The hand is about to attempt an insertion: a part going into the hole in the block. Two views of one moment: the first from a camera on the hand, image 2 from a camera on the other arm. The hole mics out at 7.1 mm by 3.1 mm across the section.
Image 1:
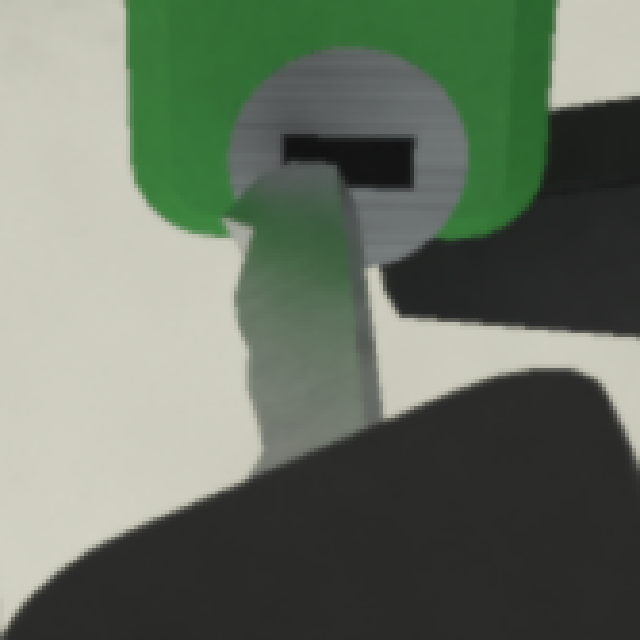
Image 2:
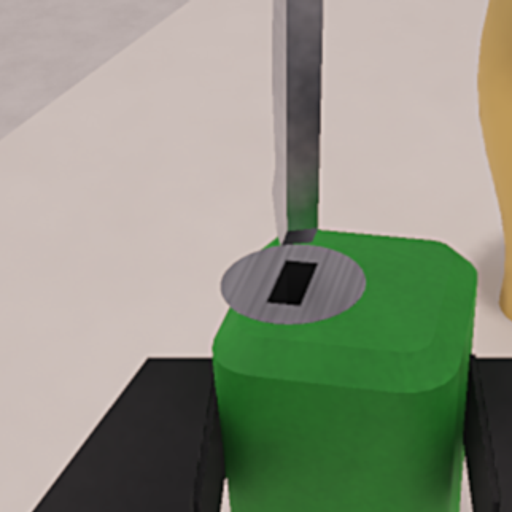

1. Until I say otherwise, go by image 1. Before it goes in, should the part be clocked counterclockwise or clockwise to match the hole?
clockwise
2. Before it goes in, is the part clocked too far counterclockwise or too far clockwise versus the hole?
counterclockwise
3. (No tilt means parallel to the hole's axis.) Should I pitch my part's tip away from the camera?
No.
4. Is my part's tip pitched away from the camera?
Yes.
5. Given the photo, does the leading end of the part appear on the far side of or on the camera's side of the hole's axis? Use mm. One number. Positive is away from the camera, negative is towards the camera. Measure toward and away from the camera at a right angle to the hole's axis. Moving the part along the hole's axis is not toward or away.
1
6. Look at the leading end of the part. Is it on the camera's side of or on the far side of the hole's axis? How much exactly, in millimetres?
far side, 1 mm
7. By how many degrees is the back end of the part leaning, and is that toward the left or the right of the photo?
2.3°, toward the right.
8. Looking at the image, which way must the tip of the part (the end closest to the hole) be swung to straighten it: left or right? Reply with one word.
right
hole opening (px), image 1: (347, 161)
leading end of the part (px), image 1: (286, 192)
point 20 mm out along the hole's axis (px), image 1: (350, 344)
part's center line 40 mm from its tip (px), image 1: (313, 577)
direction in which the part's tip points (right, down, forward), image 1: [-0.01, -0.57, 0.82]
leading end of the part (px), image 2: (294, 237)
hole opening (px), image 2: (292, 282)
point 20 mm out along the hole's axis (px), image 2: (281, 57)
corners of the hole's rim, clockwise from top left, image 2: (285, 260), (318, 263), (300, 306), (265, 303)
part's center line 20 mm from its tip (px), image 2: (295, 12)
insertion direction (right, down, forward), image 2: [0.01, 0.75, 0.66]
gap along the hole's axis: 3 mm
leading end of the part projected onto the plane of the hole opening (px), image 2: (295, 262)
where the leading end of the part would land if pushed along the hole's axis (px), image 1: (287, 170)
